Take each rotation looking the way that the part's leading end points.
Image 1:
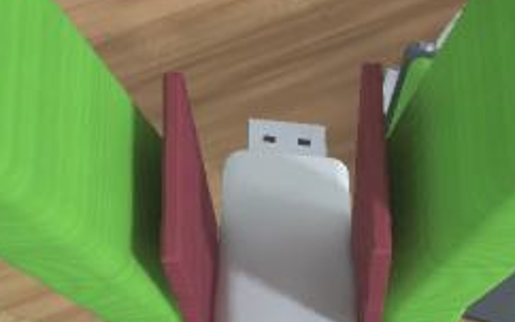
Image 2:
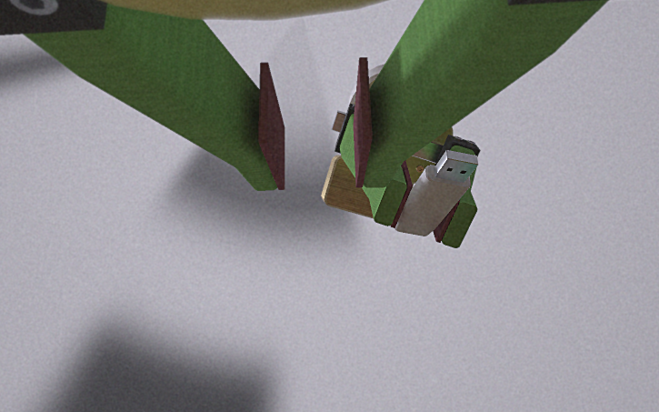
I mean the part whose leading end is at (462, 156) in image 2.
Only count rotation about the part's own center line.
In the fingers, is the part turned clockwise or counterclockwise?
clockwise
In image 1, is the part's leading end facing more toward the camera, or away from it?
away
